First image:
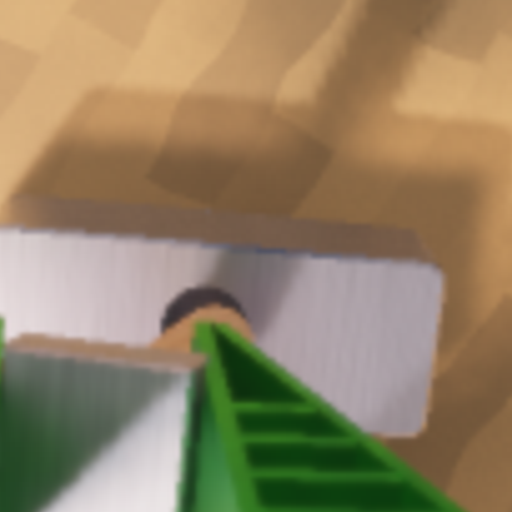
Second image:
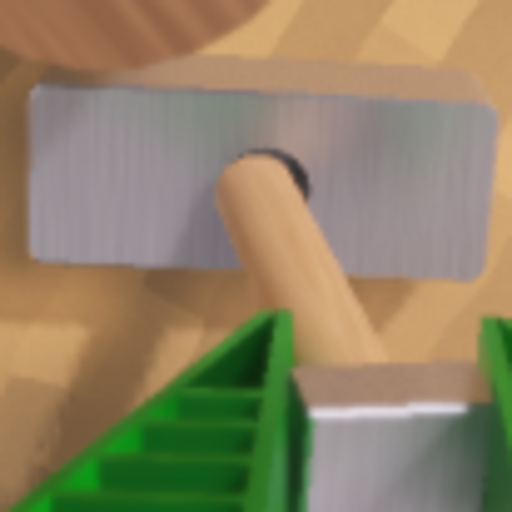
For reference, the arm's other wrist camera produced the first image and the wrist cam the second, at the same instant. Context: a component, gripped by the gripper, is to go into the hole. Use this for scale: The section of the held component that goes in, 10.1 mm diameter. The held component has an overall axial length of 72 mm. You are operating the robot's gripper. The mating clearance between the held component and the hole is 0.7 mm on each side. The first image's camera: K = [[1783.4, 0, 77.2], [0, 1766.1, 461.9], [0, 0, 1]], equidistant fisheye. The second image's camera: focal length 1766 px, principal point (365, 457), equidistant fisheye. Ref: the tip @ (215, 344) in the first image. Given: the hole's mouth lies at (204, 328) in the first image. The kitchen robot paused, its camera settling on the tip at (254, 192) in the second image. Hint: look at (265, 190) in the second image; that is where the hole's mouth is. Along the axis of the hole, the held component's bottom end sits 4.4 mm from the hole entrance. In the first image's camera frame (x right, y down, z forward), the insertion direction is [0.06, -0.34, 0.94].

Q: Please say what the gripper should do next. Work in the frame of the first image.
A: Swing the component's back end 10° right and 8° to the far side, pivoting on its tip. Move the component 1.4 mm left and 1.1 mm to the near side. Then slide it straight in.
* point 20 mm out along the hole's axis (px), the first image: (205, 371)
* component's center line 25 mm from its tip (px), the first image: (180, 374)
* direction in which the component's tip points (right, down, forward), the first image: [0.24, -0.20, 0.95]
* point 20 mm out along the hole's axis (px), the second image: (266, 236)
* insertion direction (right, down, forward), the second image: [-0.06, -0.41, 0.91]
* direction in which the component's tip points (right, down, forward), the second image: [-0.24, -0.52, 0.82]
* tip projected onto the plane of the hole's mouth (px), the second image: (254, 183)
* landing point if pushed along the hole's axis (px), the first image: (215, 335)
